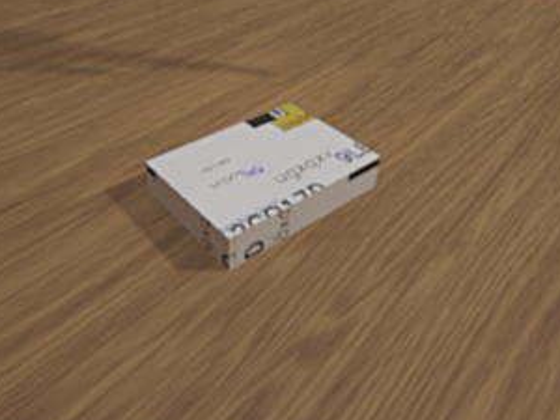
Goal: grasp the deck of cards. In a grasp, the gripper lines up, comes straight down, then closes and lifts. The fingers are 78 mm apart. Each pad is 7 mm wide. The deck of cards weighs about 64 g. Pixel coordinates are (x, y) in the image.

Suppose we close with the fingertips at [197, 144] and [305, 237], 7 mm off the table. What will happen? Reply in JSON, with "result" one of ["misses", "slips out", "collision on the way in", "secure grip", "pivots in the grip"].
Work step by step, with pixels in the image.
Way in: clear.
The fingers overlap it by 10 mm from their tips.
Width at the pads: 58 mm
Once gripped, the pads press on it head-on.
Weight: about 64 g
Center of mass: [264, 174], 10 mm horizontally from the middle of where it's gripped
The pads can hold that.
Answer: {"result": "secure grip"}
